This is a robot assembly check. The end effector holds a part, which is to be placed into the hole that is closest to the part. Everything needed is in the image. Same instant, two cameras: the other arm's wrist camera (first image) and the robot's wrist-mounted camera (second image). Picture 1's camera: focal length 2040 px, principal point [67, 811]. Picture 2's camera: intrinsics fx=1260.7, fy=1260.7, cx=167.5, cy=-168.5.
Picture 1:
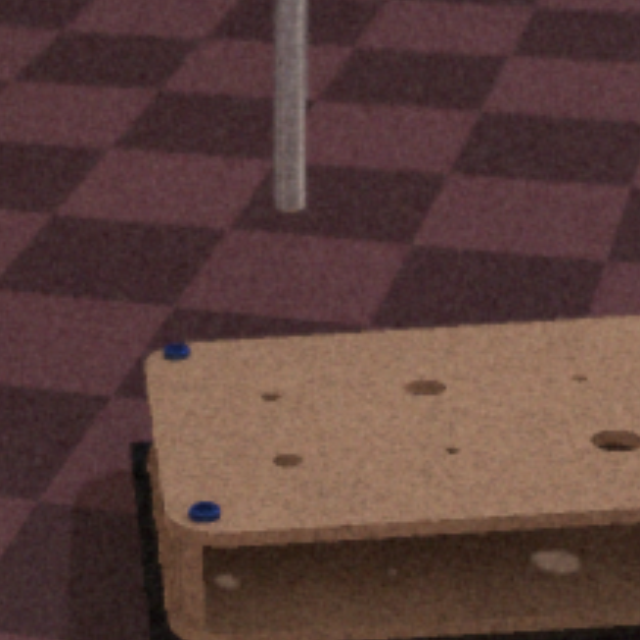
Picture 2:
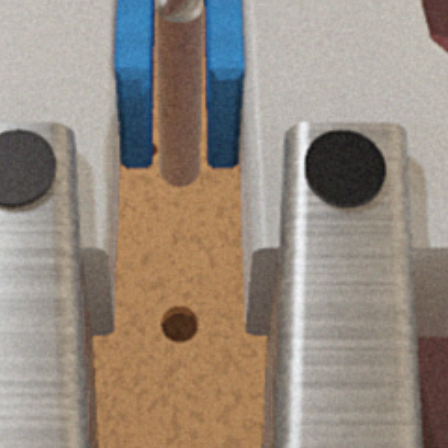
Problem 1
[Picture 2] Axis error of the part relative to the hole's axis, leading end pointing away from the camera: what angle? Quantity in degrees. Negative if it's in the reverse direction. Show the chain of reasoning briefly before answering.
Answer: Leading end at [179, 170]
20 mm back along its center line: [179, 61]
If it were straight, that would be at [180, 60]
The difference has a component of 0.3 px toward the camera
At about 9.2 px/mm, that's 0.3 / 9.2 = 0.0 mm
Its rear end leans asin(0.0 / 20) = 0° that way
=> 0
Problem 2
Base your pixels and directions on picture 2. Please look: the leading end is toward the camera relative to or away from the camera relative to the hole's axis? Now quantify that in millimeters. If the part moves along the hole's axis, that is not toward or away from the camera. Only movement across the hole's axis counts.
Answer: Away, 0.1 mm
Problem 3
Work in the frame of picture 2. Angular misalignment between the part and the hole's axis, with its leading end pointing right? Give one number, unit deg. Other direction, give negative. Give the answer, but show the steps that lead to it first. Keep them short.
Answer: Leading end at [179, 170]
20 mm back along its center line: [179, 61]
If it were straight, that would be at [180, 60]
The difference has a component of 0.5 px left
At about 10.9 px/mm, that's 0.5 / 10.9 = 0.0 mm
Its rear end leans asin(0.0 / 20) = 0° that way
=> 0
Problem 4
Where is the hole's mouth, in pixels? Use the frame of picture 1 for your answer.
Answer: [287, 460]
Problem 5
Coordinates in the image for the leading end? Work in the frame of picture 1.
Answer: [289, 208]
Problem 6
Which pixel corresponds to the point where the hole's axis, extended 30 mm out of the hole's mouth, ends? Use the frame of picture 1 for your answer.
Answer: [288, 263]
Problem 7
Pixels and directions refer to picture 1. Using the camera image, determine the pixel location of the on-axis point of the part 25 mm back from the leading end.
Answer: [290, 20]
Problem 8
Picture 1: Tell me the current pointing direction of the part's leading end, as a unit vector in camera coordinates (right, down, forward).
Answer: [0.06, 0.83, 0.55]
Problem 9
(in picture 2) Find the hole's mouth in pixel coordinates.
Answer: [179, 324]
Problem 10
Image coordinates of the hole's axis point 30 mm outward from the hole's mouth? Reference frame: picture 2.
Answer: [180, 208]
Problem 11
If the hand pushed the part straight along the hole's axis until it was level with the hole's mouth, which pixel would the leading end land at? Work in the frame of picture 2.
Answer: [179, 323]
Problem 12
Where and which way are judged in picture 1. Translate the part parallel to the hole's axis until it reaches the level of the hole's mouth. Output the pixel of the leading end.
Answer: [288, 460]
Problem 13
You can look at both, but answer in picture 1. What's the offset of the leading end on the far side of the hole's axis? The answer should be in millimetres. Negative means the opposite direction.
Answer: 0.0
